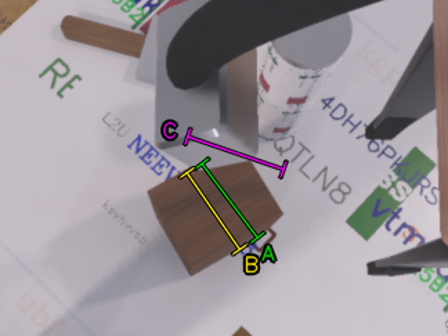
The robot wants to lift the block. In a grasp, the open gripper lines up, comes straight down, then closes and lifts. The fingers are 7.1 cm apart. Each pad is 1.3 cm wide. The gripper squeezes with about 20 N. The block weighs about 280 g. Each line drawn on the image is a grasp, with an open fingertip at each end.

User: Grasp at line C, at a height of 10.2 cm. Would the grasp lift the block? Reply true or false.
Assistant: false
